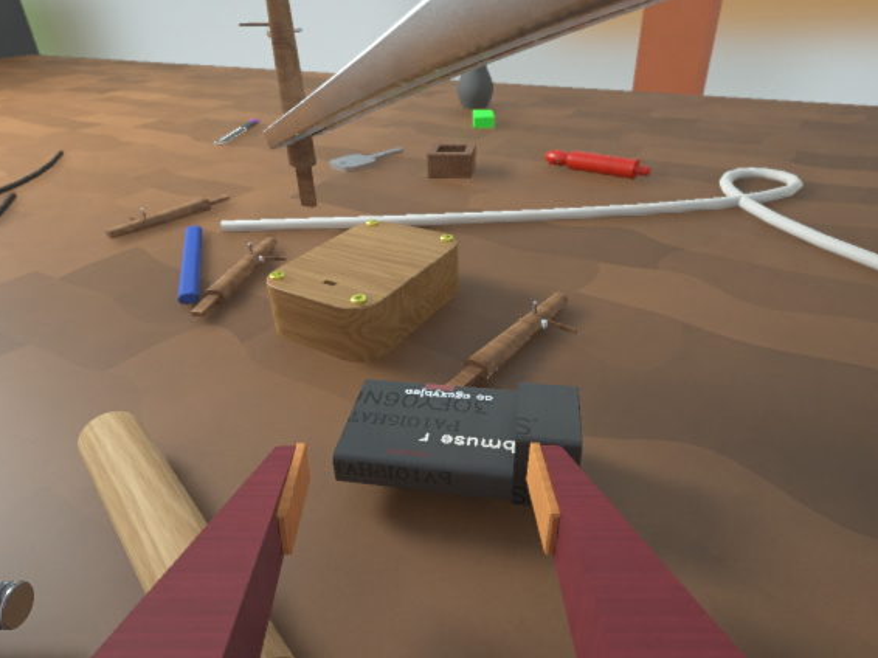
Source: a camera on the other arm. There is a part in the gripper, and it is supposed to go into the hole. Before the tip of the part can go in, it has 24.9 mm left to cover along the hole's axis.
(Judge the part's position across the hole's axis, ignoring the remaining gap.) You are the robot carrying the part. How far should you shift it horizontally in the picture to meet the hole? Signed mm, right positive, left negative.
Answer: +3 mm

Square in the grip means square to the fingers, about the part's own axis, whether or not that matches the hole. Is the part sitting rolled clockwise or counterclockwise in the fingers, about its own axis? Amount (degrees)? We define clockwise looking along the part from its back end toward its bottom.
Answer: Can't tell exactly from this view: somewhere between 29° clockwise and 18° counterclockwise. I'd look again from closer, or from another side.

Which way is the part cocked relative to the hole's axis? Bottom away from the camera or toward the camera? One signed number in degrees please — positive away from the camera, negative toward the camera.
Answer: 1

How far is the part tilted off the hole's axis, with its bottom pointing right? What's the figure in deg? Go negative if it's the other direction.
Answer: 0

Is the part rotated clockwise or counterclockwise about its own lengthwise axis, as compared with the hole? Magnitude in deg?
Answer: Can't tell exactly from this view: probably between 11° clockwise and 36° counterclockwise. I'd look again from closer, or from another side.

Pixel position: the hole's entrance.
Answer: (329, 282)

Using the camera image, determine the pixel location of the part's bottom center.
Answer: (309, 205)

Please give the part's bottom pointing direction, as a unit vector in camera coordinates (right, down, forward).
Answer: [0.05, 0.84, 0.53]

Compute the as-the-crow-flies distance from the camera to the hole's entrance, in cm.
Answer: 18.3 cm

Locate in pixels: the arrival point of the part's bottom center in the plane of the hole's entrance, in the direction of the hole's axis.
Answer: (320, 281)
